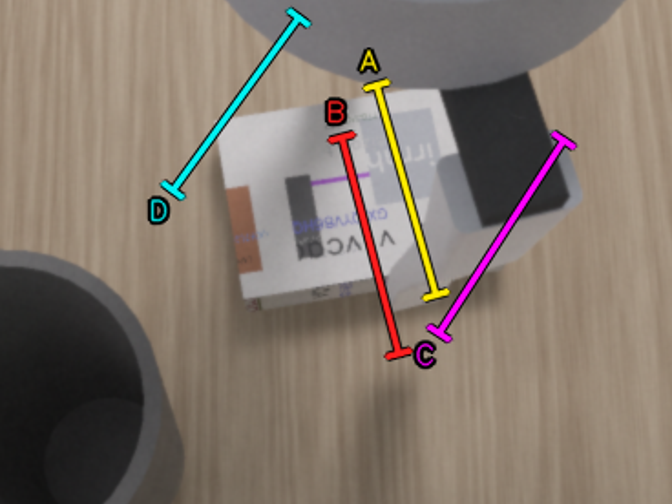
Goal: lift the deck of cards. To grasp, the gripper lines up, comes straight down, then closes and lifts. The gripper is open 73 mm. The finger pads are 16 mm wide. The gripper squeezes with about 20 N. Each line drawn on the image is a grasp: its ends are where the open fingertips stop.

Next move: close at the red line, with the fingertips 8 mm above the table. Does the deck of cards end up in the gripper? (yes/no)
no
